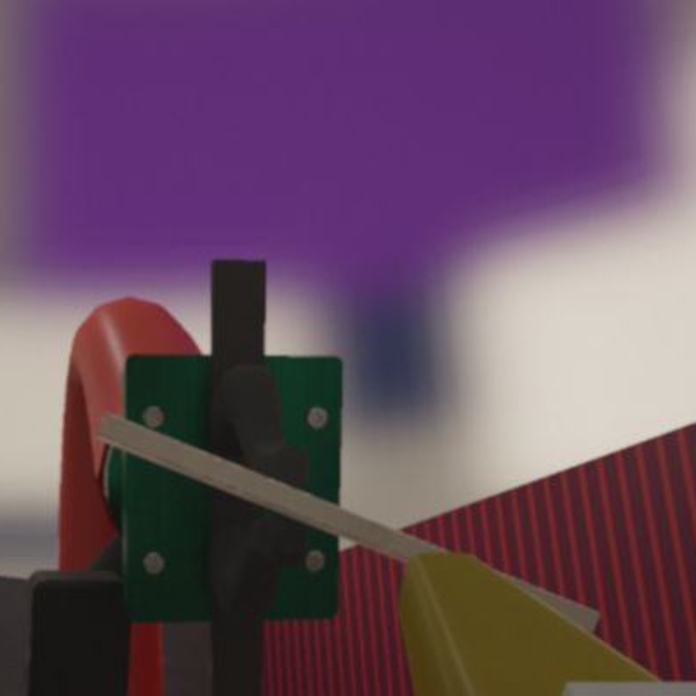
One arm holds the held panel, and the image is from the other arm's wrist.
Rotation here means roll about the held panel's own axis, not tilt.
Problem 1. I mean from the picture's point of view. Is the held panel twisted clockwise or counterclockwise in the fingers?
clockwise
